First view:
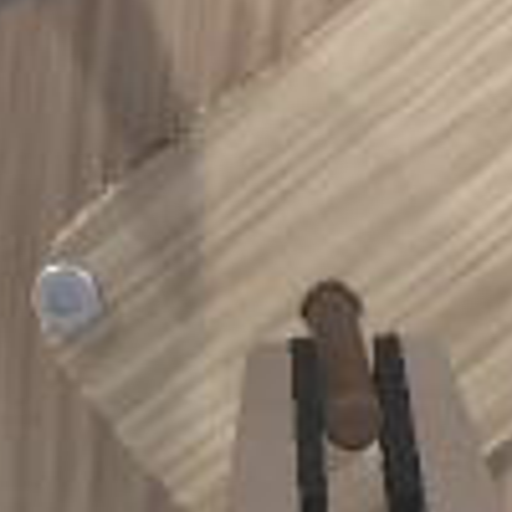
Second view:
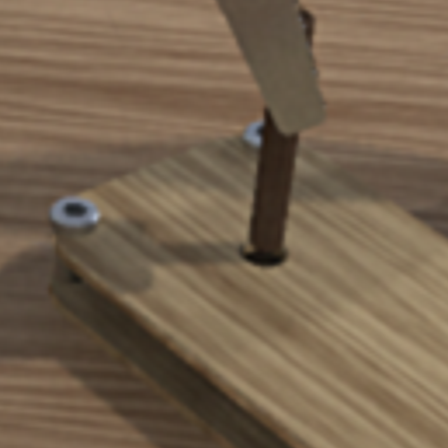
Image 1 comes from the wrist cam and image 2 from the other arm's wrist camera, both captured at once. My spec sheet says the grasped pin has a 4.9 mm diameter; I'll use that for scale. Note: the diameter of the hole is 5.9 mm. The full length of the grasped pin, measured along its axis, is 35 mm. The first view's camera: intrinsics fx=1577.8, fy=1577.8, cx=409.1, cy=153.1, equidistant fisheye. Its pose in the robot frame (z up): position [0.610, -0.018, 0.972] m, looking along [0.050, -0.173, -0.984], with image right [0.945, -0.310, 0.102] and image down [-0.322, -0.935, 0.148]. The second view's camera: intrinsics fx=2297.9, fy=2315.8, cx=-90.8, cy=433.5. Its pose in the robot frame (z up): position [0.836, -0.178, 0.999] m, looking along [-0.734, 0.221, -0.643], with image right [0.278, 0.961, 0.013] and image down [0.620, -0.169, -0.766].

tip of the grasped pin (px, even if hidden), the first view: (332, 314)
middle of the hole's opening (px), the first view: (331, 312)
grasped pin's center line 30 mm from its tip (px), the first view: (349, 405)
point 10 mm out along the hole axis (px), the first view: (337, 338)
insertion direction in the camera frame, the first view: [-0.10, -0.15, 0.98]
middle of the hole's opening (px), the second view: (263, 252)
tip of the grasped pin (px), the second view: (265, 245)
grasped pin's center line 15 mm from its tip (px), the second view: (278, 150)
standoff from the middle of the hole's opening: 1.2 mm
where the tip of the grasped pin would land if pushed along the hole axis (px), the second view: (264, 252)
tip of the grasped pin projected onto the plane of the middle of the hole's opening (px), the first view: (331, 312)
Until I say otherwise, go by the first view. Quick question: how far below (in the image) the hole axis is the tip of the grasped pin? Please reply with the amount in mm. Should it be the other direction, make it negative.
-0.1
